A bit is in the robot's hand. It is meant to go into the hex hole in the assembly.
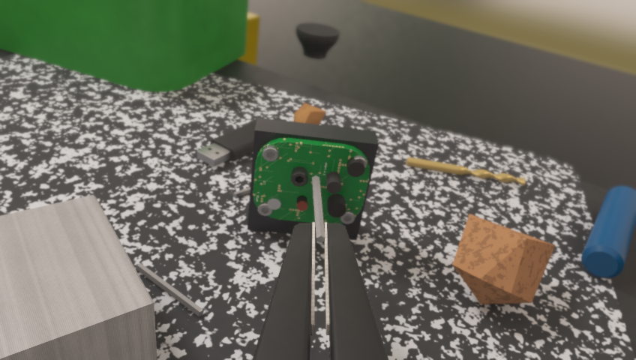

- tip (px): (315, 178)
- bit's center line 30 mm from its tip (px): (320, 233)
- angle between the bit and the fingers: 3°
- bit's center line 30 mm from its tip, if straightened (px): (316, 232)
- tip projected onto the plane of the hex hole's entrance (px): (315, 163)

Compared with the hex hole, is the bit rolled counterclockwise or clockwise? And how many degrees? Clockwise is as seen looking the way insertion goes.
Can't tell exactly from this view: probably between 17° clockwise and 19° counterclockwise. I'd look again from closer, or from another side.

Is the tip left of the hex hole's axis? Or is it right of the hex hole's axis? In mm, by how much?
right, 6 mm

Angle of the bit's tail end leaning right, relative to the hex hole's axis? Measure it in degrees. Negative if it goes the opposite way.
2

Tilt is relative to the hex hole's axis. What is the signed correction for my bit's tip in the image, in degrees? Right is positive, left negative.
2°

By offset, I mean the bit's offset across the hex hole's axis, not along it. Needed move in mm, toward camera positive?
-7 mm

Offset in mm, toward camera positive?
7 mm
